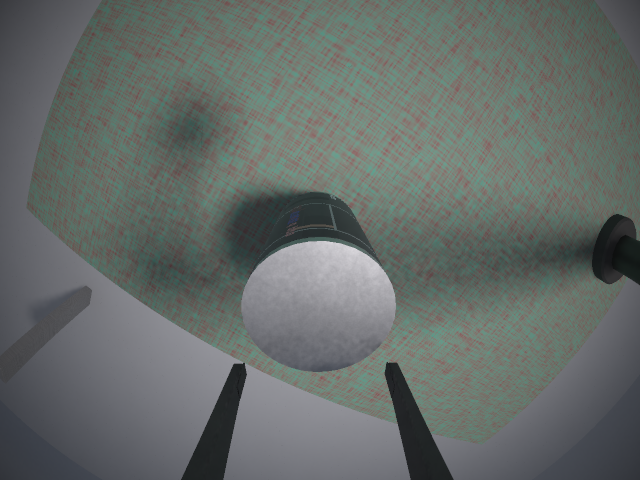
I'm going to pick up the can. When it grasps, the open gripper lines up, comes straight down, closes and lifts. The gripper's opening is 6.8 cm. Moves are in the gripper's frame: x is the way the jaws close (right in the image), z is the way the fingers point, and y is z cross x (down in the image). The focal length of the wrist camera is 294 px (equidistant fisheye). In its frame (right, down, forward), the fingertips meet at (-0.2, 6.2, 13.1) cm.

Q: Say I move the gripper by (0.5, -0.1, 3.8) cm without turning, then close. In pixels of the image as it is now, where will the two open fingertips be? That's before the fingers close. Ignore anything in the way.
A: (266, 323) and (381, 322)

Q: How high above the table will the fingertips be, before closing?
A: 8.3 cm

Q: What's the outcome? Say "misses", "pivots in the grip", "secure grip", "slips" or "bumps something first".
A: slips
